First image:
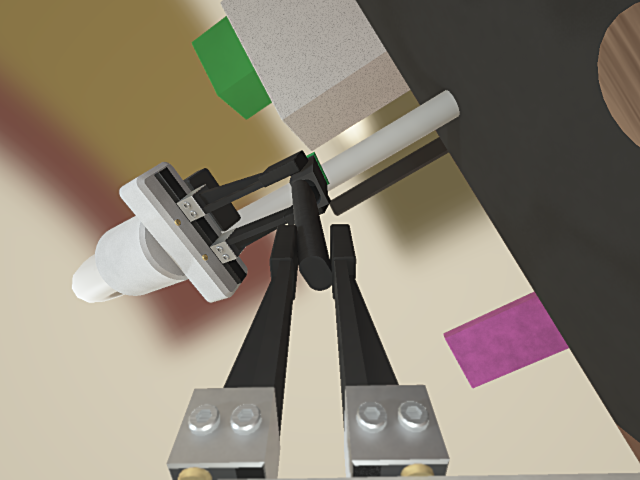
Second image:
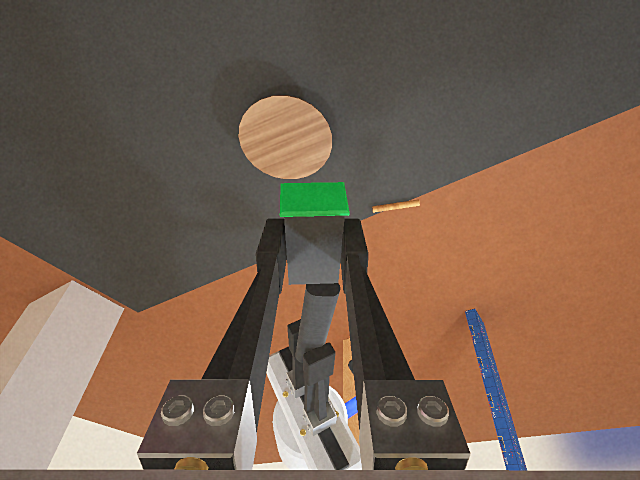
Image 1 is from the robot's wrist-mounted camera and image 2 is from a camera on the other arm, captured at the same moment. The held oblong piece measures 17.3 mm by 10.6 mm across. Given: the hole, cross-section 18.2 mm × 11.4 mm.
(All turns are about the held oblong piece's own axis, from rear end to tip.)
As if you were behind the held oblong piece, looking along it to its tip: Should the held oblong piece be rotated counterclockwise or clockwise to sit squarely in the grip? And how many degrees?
clockwise, 26.4 degrees
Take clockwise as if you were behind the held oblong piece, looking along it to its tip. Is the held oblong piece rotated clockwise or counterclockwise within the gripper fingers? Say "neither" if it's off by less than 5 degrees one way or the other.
counterclockwise
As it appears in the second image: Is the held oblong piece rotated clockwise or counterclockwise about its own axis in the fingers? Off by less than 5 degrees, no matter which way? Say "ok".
clockwise
